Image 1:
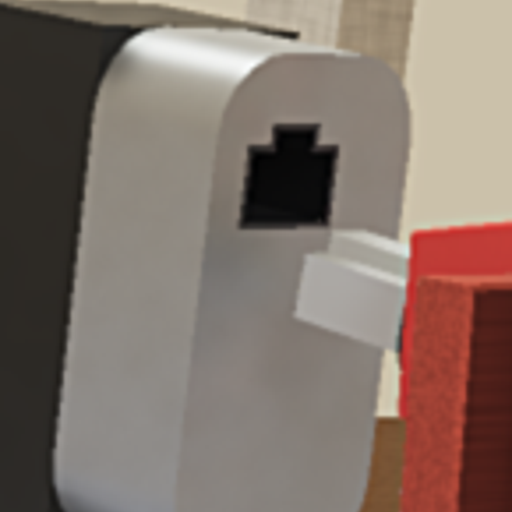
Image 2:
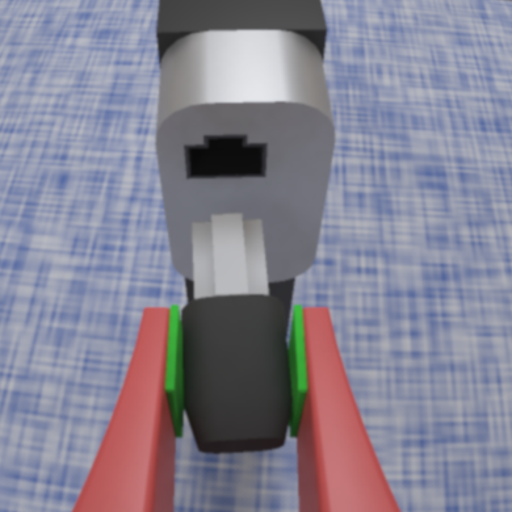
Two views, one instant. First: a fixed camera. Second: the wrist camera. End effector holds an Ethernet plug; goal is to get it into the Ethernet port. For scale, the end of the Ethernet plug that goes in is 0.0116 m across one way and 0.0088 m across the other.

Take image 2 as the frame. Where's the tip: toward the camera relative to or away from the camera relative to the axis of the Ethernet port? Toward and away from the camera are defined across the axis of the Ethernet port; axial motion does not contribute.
away
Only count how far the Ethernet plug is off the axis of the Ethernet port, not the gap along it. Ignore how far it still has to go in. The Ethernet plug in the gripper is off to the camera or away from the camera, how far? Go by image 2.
Away from the camera, 9 mm.
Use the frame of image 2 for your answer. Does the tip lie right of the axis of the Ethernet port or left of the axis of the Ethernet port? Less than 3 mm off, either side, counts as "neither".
neither
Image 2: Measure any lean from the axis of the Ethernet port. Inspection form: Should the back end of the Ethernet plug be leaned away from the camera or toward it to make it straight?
The back end should be leaned 4° toward the camera.
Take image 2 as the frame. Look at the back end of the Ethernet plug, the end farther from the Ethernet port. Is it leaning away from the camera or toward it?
Away
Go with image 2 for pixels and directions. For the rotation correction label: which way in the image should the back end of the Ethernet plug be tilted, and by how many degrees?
Left, 2°
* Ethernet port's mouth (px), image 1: (289, 186)
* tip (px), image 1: (336, 283)
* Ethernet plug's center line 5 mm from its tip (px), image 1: (372, 295)
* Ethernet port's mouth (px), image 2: (225, 161)
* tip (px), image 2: (226, 229)
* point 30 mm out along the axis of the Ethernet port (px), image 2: (230, 321)
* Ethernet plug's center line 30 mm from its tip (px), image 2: (238, 399)
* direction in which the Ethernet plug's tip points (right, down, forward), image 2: [-0.06, -0.81, 0.58]
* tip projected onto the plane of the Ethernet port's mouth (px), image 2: (225, 192)
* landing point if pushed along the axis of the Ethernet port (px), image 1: (278, 268)
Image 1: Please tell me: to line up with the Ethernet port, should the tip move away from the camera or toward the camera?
toward
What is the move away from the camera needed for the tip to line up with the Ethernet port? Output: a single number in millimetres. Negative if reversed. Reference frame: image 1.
-1
